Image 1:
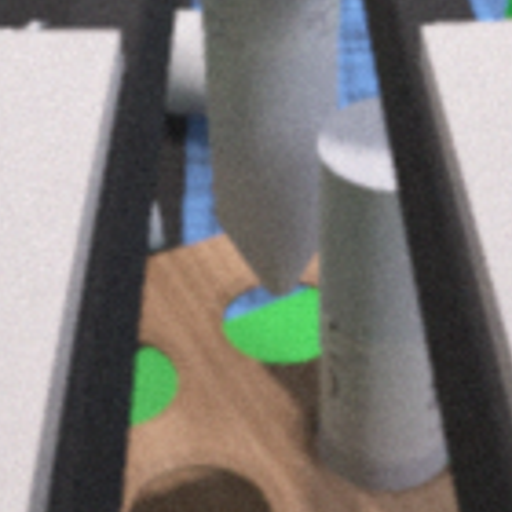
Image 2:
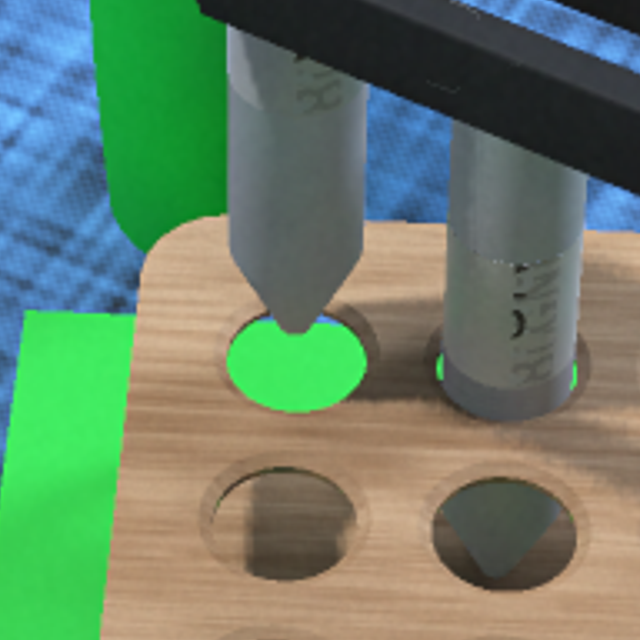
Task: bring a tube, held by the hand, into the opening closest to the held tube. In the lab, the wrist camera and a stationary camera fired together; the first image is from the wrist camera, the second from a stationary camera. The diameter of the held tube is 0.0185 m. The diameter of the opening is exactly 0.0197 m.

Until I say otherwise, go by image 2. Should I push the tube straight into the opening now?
Yes. It's lined up and straight, so push it straight in.
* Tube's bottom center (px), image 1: (279, 286)
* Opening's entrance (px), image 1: (283, 314)
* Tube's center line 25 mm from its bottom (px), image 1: (274, 166)
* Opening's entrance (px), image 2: (296, 352)
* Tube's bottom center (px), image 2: (295, 323)
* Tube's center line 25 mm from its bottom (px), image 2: (296, 199)
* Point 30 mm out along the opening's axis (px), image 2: (297, 204)
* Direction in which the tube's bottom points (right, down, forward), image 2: [0.01, 0.75, 0.66]
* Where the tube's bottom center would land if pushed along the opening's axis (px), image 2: (295, 354)
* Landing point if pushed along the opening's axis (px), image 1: (280, 314)
